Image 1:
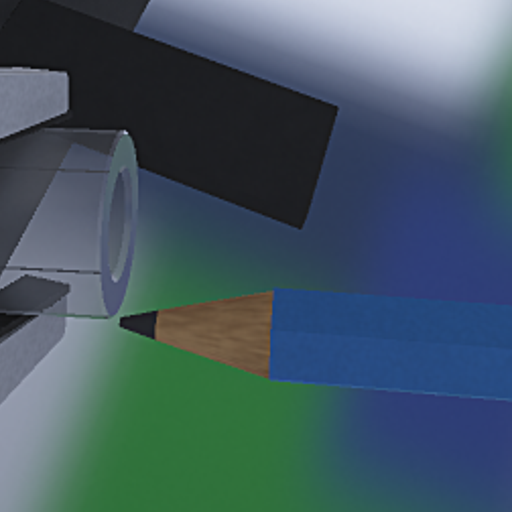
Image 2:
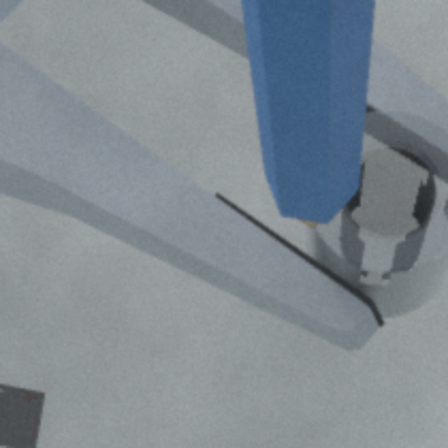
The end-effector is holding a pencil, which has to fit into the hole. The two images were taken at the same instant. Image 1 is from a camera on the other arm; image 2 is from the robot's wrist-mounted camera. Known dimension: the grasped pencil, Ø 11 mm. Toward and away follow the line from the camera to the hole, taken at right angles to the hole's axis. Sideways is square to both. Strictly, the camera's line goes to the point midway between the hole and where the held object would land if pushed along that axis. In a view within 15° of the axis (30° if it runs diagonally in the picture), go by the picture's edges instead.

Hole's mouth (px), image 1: [120, 222]
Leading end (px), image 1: [120, 322]
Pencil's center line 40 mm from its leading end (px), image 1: [465, 349]
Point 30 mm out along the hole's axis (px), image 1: [367, 234]
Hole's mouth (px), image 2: [390, 189]
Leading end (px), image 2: [312, 223]
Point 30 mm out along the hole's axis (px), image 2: [406, 101]
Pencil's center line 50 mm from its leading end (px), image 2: [308, 75]
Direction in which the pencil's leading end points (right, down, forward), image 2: [-0.01, 0.20, 0.98]
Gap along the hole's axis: 1.0 mm
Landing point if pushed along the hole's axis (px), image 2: [312, 225]
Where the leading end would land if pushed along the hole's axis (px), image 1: [111, 321]
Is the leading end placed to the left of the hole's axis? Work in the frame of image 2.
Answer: Yes
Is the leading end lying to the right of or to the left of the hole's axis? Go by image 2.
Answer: Left
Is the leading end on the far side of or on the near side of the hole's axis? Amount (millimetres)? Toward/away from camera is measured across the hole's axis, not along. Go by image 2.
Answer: Near side, 5.9 mm
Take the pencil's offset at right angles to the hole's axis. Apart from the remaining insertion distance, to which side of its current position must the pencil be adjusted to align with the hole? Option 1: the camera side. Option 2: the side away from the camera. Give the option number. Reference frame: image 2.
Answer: 2
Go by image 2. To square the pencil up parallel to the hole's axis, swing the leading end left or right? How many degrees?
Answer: Left, 0.4°
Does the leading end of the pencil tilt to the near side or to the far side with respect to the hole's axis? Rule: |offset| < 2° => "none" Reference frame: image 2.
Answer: none
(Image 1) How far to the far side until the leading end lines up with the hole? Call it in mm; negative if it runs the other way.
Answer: 0.2
